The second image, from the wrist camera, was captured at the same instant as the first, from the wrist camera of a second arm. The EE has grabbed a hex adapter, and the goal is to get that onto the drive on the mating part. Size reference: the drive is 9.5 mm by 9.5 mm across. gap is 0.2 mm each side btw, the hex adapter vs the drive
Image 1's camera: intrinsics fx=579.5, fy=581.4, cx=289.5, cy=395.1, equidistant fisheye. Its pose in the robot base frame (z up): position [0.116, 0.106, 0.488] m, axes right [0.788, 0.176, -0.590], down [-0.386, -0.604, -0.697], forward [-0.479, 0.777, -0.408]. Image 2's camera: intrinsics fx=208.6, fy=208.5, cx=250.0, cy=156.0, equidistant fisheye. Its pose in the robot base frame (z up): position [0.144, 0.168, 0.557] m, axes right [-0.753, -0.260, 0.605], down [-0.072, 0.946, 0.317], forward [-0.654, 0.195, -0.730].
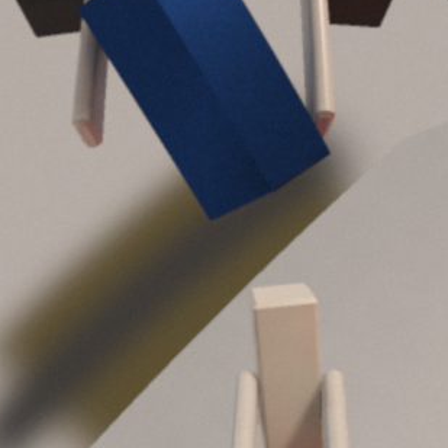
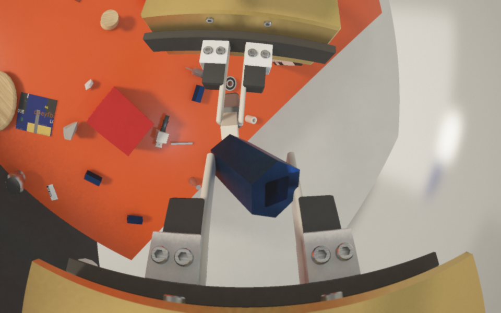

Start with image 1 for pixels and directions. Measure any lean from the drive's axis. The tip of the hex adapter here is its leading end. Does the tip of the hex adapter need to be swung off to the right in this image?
No.
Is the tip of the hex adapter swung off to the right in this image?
Yes.
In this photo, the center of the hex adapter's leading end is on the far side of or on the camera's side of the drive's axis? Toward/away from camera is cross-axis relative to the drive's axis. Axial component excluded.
Far side
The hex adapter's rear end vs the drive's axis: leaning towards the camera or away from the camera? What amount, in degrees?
Towards, 4°
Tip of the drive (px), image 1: [281, 292]
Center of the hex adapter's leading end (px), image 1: [267, 182]
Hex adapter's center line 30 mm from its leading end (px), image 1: [168, 17]
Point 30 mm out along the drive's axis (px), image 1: [267, 90]
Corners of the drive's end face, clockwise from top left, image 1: [251, 288], [303, 283], [312, 297], [256, 303]
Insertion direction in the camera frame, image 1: [0.06, 0.89, 0.44]
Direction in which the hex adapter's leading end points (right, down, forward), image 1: [0.48, 0.75, 0.45]
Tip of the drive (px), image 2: [229, 134]
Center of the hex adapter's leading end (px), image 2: [230, 156]
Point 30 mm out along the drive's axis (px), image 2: [228, 156]
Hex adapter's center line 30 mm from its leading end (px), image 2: [265, 182]
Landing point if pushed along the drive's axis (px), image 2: [231, 145]
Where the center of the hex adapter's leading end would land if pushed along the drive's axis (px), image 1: [275, 282]
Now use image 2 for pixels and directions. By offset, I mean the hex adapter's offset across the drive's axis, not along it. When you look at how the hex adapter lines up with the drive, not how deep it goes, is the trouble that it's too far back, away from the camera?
Yes
